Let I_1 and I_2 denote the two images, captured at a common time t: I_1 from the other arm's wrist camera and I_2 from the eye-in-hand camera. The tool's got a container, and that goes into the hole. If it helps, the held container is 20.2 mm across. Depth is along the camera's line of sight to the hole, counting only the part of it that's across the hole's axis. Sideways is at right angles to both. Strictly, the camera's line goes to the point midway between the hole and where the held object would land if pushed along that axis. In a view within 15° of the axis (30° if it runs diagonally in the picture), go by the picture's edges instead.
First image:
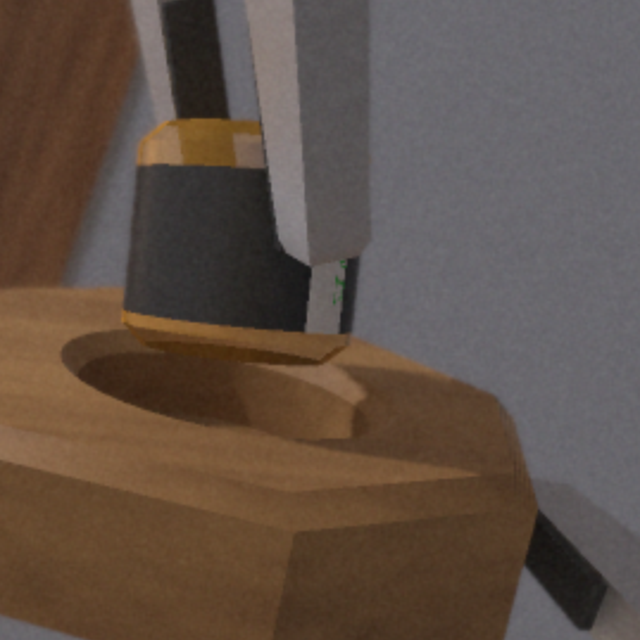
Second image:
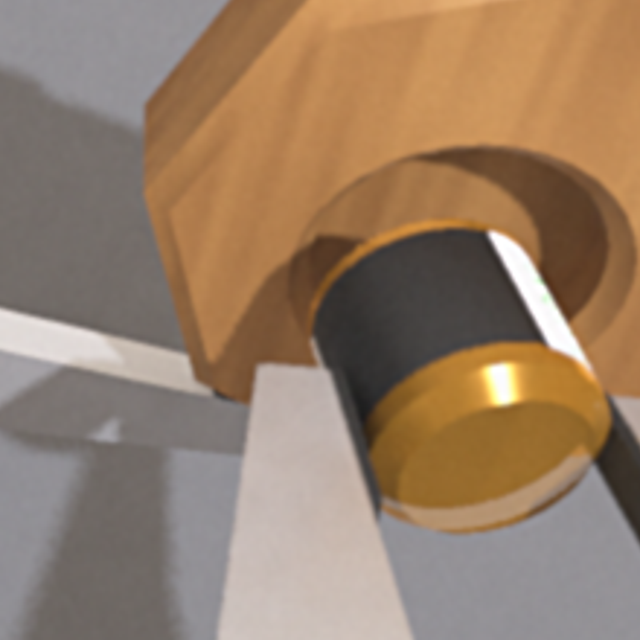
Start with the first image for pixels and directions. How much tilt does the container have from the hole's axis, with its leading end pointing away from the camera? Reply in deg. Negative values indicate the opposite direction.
-10
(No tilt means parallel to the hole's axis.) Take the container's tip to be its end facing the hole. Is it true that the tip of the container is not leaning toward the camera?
No
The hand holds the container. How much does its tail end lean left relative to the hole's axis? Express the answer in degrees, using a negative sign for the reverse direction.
4
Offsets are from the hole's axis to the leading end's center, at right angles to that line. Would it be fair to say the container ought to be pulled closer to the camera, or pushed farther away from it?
pushed
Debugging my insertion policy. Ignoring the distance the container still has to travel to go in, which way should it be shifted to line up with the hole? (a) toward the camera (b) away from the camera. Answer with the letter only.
b
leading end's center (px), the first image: (230, 353)
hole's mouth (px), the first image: (222, 377)
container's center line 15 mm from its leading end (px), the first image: (247, 192)
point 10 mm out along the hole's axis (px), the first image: (241, 279)
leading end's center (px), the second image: (411, 288)
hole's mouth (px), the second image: (459, 278)
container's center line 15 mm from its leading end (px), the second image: (470, 413)
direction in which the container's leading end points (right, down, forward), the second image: [-0.13, -0.63, 0.77]
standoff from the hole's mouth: 4.2 mm
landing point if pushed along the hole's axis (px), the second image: (405, 257)
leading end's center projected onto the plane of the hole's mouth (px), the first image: (223, 395)
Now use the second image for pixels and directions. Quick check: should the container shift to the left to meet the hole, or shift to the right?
It should shift to the right.
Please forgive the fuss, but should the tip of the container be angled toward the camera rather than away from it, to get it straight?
No
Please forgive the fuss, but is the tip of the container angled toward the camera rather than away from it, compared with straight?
Yes
